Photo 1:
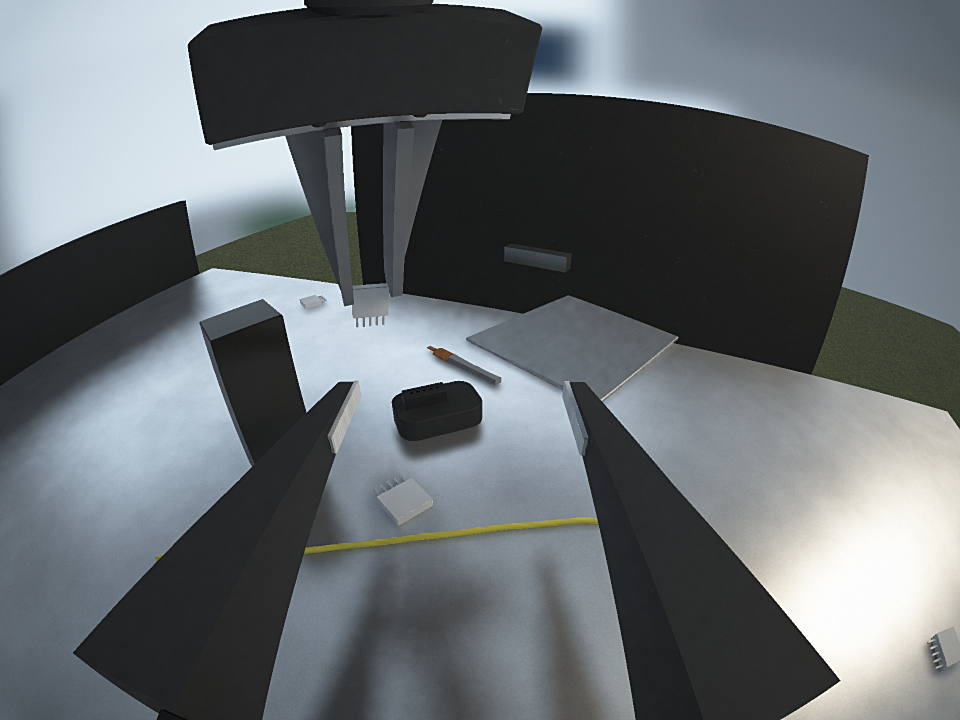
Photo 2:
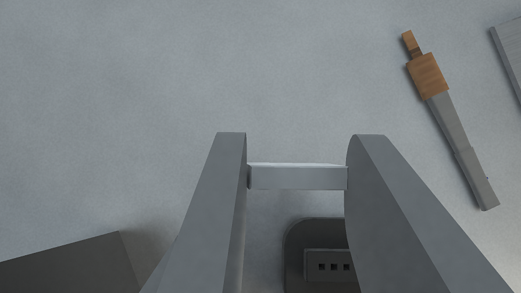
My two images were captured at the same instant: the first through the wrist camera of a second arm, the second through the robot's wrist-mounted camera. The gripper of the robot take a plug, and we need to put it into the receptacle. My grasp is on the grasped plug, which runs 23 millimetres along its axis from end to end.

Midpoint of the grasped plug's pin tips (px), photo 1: (370, 325)
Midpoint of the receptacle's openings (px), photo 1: (424, 390)
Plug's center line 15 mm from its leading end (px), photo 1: (370, 300)
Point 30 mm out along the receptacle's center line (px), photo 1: (420, 338)
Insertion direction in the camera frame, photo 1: [-0.01, 0.86, 0.51]
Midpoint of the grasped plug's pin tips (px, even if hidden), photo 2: (281, 171)
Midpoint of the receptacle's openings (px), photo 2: (346, 267)
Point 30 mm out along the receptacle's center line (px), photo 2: (371, 286)
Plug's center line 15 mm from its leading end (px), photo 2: (292, 175)
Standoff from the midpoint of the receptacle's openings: 2.9 cm
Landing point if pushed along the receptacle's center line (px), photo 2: (275, 176)
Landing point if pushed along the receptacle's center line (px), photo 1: (376, 373)
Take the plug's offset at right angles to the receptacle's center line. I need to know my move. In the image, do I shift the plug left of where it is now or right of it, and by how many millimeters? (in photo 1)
Right of it, 24 mm
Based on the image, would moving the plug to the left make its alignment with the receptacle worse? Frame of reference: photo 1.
Yes
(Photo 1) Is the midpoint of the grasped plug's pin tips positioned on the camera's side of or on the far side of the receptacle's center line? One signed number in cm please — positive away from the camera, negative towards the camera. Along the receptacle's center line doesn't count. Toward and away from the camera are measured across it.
2.2
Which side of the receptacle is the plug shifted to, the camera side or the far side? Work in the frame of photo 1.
The far side, 22 mm.
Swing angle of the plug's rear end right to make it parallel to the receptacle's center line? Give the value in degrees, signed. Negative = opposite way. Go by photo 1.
-6.2
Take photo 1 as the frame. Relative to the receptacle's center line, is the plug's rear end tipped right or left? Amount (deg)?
6.2° right
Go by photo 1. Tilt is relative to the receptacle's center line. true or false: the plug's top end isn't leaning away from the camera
true
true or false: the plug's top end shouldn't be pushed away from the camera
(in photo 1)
false
